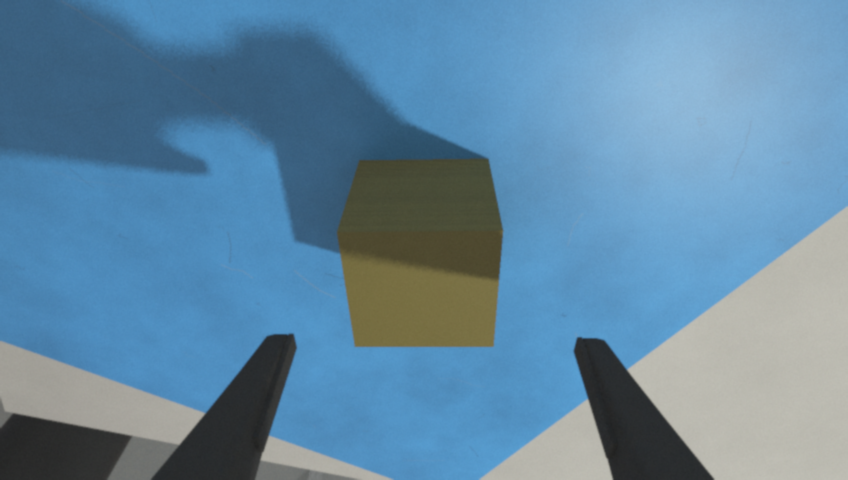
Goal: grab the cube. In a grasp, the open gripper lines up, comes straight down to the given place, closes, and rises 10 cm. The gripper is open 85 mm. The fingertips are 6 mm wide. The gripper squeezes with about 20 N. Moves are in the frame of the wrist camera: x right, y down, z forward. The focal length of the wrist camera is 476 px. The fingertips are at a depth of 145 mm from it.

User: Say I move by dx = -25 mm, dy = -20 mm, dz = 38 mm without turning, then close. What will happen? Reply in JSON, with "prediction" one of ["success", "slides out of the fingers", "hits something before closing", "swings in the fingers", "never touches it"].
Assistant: {"prediction": "hits something before closing"}

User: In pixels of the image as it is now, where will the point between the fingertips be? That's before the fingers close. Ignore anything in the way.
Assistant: (367, 267)

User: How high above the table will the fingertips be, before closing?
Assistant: 34 mm
